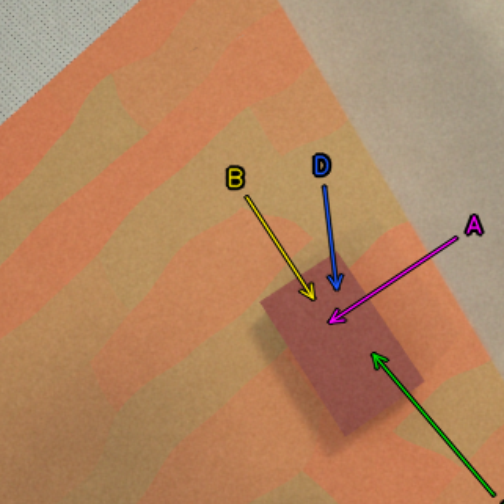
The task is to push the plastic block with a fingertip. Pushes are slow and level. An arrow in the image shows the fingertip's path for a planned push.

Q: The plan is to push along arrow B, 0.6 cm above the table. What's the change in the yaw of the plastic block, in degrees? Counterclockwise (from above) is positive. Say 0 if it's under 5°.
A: 0
